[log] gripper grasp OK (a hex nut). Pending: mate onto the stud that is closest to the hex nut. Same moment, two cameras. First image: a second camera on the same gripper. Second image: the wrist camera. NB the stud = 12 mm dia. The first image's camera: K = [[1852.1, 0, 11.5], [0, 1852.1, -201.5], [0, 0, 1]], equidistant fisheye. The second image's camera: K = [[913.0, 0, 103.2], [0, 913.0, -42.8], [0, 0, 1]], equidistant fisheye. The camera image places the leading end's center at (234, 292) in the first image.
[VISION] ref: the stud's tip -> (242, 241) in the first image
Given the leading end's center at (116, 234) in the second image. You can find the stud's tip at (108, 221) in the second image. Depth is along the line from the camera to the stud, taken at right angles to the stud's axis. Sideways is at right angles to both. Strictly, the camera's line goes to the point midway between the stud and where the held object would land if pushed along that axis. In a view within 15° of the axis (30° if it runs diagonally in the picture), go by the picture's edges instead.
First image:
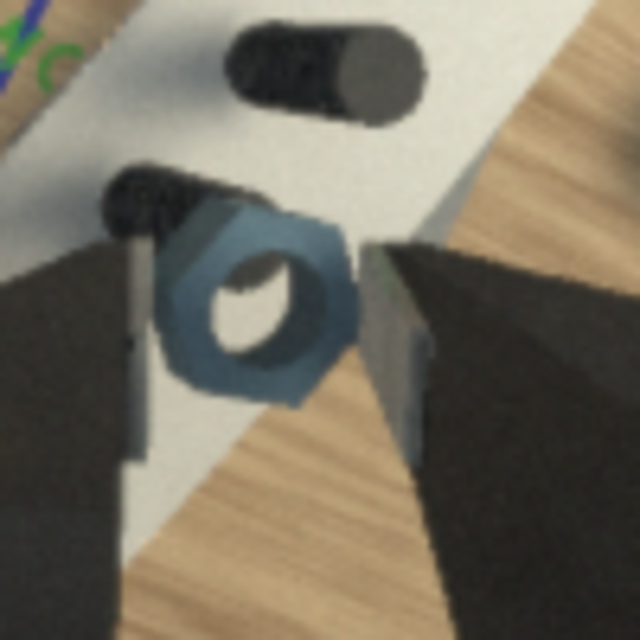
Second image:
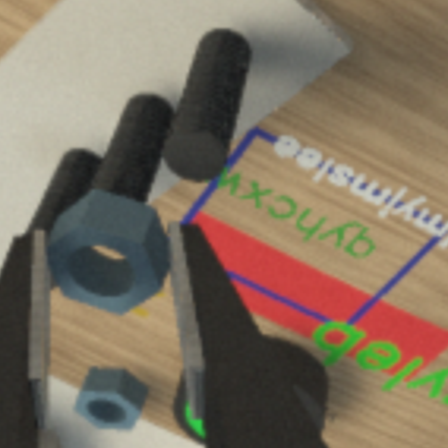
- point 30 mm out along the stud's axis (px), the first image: (353, 280)
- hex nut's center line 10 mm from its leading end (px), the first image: (270, 309)
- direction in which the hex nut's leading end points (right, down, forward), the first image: [-0.25, 0.08, 0.97]
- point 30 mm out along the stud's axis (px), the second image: (63, 336)
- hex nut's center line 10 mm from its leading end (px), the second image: (101, 271)
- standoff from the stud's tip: 8 mm
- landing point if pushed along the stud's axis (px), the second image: (126, 207)
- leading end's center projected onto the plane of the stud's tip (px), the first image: (210, 281)
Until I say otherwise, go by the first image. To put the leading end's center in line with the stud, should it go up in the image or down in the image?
up
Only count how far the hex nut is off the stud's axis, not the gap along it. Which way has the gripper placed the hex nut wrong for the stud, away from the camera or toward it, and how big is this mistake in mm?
Toward the camera, 2 mm.
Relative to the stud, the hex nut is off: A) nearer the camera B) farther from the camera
A
